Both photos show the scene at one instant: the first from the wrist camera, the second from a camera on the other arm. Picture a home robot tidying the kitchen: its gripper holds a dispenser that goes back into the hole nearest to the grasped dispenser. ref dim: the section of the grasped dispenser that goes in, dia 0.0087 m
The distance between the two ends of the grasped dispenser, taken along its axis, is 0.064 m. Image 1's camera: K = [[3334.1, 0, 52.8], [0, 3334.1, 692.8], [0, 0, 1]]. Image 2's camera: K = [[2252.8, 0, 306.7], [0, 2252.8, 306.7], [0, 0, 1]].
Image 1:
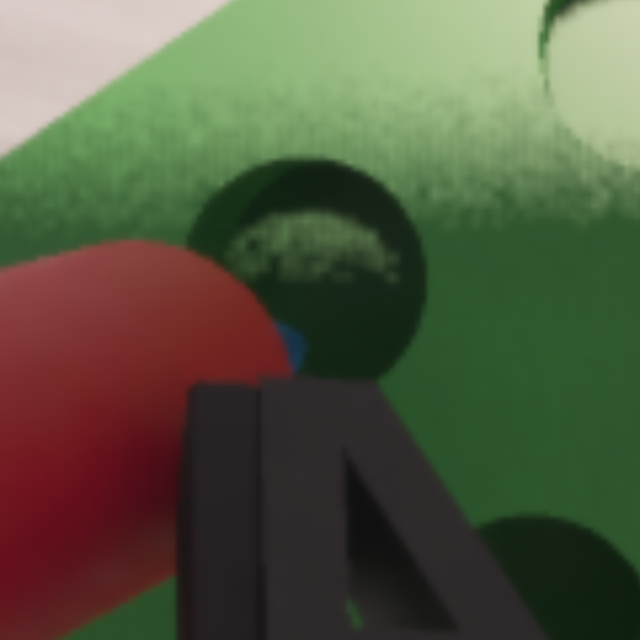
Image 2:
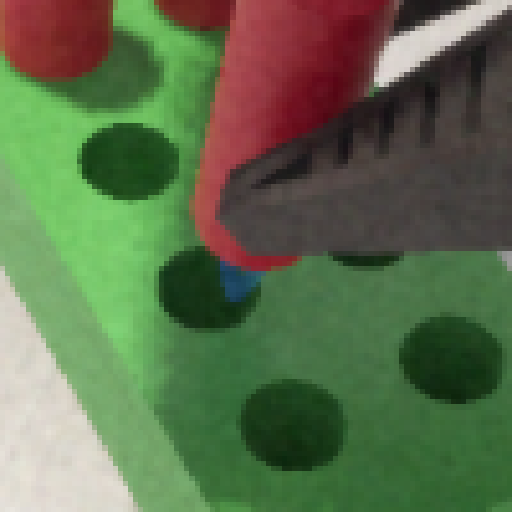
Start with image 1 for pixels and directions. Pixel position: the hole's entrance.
x=302, y=282
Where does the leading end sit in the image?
x=285, y=347
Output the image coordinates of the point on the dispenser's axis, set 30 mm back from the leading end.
x=31, y=449
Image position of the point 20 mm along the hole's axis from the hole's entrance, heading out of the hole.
x=254, y=296
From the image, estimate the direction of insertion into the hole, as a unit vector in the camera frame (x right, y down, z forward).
[0.16, -0.15, 0.98]
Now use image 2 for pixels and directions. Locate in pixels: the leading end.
x=234, y=294
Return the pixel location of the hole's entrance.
x=208, y=288
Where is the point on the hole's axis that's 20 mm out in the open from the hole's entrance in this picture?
x=219, y=160
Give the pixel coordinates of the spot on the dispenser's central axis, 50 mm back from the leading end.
x=307, y=37
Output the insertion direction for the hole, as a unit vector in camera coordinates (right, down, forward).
[-0.09, 0.58, 0.81]
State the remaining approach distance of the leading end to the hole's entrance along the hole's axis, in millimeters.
0 mm
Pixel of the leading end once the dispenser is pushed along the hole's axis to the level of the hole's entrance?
x=234, y=296
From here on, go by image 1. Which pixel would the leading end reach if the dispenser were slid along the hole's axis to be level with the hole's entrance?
x=286, y=347
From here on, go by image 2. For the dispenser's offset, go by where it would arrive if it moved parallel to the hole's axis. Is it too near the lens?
Yes
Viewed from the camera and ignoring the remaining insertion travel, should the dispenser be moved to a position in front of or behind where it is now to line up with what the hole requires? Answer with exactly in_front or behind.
behind
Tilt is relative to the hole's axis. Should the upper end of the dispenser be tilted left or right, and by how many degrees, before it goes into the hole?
Left, 3.9 degrees
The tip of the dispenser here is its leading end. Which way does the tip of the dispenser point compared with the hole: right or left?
Left
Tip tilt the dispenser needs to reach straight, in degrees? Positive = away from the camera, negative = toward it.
-11.6°
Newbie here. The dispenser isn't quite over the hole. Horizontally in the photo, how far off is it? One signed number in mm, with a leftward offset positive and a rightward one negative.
-3 mm
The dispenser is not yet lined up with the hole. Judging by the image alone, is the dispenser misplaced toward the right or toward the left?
Toward the right
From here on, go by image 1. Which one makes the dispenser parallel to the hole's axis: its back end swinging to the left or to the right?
right
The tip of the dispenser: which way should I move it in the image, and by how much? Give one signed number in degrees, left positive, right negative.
11.4°
